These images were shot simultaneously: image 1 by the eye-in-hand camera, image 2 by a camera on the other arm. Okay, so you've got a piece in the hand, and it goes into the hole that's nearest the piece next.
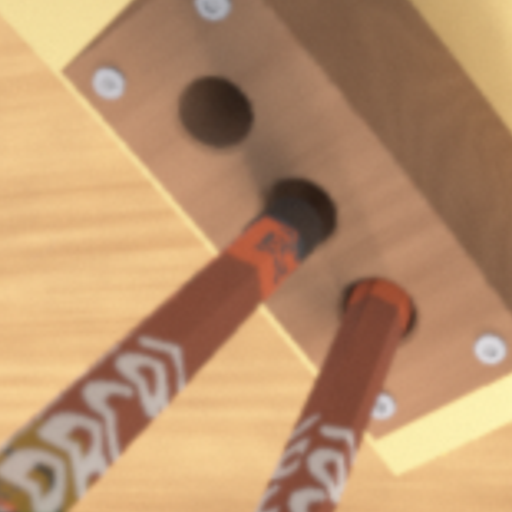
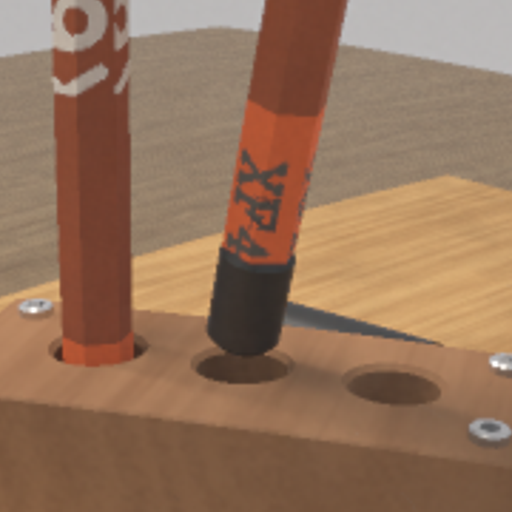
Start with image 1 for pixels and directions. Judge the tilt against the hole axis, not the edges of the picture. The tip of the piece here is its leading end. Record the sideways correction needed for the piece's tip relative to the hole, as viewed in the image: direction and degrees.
Left, 6°
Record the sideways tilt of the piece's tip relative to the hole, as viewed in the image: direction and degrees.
Right, 6°
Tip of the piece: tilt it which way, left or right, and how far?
6° to the left
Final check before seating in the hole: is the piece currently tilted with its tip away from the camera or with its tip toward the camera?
It is tilted with its tip 13° away from the camera.
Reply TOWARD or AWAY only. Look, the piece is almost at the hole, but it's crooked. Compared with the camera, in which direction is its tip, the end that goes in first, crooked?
AWAY
